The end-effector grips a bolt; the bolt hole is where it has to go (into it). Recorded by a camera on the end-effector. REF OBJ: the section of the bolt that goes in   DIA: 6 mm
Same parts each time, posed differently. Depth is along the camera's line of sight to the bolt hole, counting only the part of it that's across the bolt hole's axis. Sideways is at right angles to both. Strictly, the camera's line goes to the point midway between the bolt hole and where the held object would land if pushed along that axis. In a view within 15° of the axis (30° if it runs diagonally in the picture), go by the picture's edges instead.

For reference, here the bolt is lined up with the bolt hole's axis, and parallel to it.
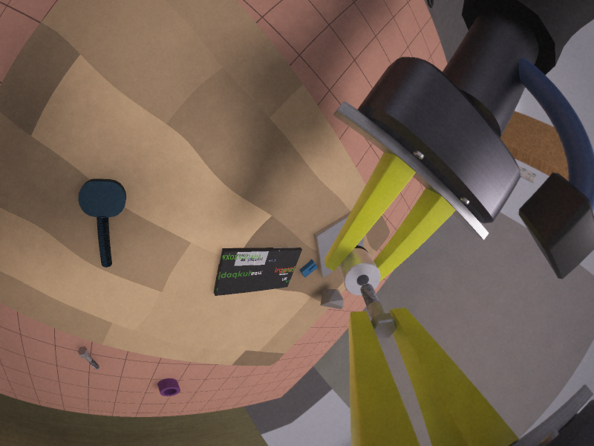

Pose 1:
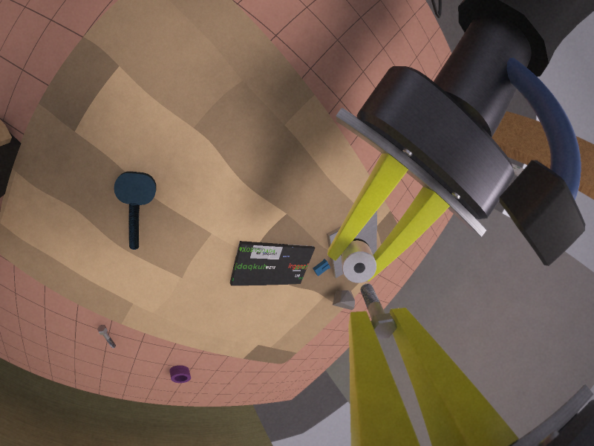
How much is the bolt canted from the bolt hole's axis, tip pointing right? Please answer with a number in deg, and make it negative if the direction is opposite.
-5.5
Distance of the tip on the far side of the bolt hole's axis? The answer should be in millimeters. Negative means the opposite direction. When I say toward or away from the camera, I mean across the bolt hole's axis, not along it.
1.8
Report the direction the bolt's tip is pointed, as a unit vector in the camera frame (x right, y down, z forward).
[0.00, -0.30, 0.95]

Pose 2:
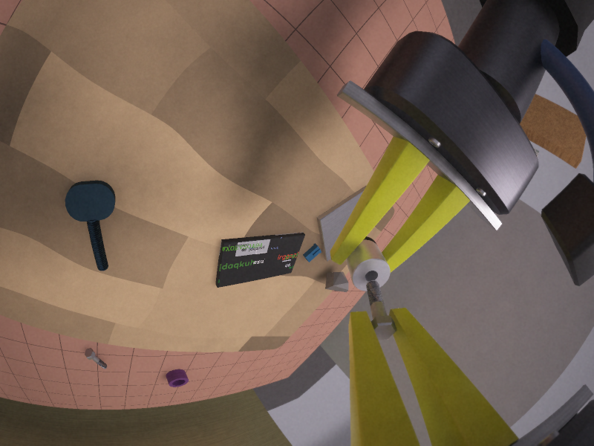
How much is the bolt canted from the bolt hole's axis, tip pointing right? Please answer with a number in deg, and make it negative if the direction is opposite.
5.0
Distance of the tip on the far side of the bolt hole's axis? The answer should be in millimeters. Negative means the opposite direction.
3.0
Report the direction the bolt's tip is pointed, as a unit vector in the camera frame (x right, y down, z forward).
[0.09, -0.40, 0.91]

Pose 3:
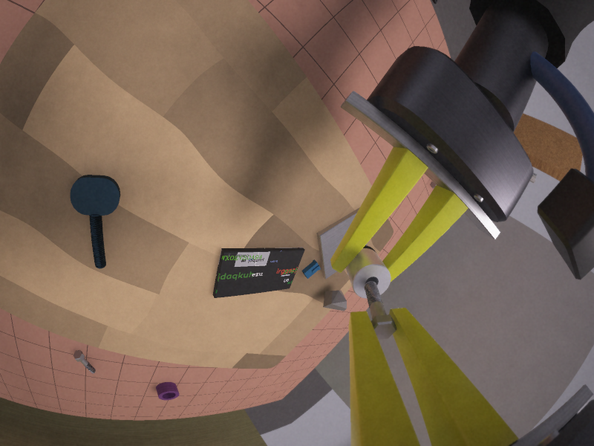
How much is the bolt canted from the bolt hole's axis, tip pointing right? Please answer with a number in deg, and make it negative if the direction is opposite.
5.2
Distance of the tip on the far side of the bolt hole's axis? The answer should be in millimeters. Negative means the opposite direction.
1.2
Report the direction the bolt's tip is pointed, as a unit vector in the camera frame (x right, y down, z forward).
[0.06, -0.36, 0.93]
